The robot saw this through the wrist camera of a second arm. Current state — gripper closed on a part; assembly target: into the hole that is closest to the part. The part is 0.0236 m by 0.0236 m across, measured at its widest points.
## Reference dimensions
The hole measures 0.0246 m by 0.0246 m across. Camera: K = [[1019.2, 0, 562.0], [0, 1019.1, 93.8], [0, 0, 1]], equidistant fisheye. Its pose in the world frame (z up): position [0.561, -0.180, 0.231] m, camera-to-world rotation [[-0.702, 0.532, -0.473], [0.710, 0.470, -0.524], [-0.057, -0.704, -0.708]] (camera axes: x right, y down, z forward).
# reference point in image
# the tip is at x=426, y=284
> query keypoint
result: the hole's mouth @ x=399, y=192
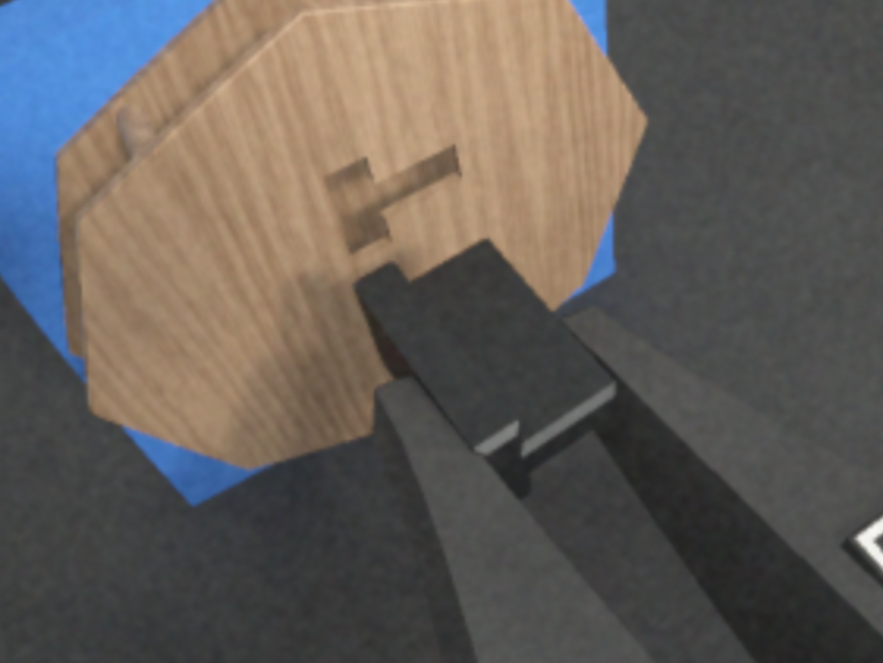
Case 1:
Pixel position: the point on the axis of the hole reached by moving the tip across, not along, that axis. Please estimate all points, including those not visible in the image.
x=460, y=275

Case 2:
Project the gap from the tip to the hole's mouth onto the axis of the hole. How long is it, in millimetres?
22 mm

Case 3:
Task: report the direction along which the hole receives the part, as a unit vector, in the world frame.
[-0.21, -0.98, 0.00]

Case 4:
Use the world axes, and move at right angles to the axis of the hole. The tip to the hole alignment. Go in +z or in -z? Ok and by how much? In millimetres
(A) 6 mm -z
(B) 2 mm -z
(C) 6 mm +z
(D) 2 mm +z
B

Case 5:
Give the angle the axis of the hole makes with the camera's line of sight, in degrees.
51

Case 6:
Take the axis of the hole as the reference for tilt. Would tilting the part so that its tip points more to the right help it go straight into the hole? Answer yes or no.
yes

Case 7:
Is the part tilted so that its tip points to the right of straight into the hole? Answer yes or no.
no

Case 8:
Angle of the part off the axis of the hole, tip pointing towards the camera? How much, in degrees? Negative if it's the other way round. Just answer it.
1

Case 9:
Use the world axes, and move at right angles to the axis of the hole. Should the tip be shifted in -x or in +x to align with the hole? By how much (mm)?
6 mm -x

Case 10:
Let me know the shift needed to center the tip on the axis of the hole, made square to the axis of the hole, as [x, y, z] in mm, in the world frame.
[-5.8, 1.2, -2.4]

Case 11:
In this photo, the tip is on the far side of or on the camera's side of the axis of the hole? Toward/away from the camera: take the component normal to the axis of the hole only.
Camera's side

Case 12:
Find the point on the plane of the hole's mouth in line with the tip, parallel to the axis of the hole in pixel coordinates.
x=367, y=198

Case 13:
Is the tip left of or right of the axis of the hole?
Left

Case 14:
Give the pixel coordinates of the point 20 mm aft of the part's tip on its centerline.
x=494, y=371
